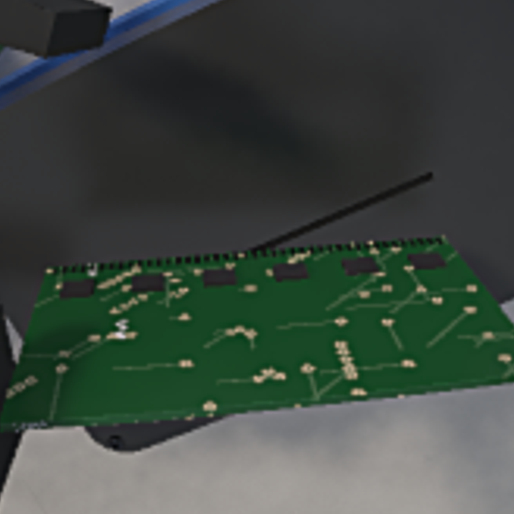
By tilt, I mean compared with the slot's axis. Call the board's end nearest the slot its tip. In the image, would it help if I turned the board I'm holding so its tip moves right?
Yes

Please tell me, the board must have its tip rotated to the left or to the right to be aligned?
To the right.

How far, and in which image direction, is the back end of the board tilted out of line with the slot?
3.9° to the right

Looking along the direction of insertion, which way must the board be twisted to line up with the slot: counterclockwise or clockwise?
counterclockwise

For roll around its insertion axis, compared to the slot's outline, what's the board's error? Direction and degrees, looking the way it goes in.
Clockwise 22.5°

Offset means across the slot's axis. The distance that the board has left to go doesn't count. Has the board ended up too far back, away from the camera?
No

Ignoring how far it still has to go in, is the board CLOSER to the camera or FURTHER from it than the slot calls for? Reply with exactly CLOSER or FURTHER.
CLOSER

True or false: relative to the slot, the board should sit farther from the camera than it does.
True

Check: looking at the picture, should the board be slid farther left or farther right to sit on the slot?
Farther right

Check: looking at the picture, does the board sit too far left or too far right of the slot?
Too far left
